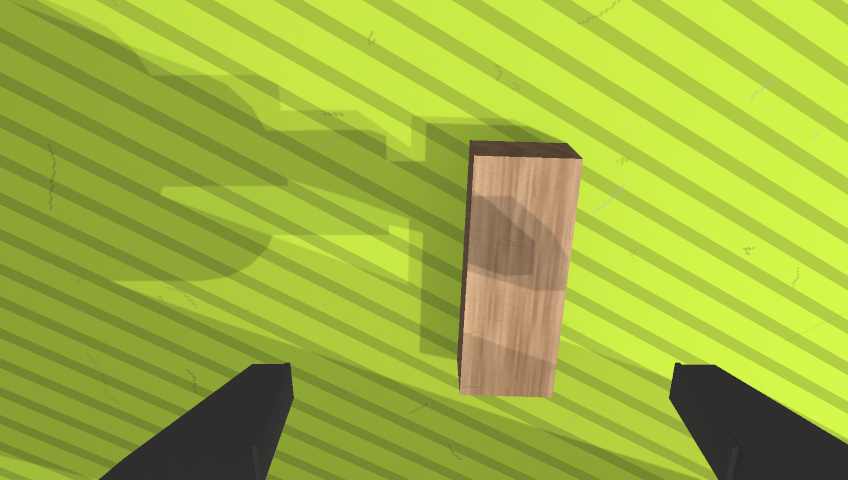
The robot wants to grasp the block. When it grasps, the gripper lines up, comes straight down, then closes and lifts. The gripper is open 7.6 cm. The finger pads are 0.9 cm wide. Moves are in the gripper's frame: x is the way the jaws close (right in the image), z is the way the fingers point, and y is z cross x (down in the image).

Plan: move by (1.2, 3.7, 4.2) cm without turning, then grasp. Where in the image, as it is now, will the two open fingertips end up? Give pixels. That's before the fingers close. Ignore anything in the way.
(375, 400) and (638, 401)

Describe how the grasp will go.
The fingers miss it, and close on air.
